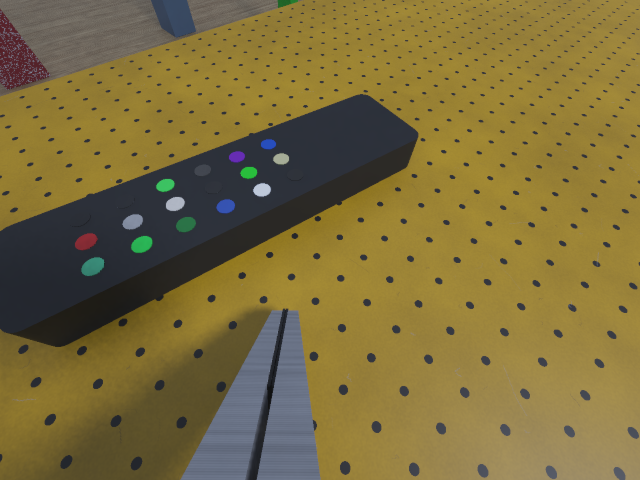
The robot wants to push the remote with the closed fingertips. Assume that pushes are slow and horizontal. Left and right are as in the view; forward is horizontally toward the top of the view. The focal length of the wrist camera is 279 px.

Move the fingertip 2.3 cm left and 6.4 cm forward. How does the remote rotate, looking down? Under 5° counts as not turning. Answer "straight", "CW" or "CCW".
straight

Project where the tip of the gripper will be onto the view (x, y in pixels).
(246, 185)
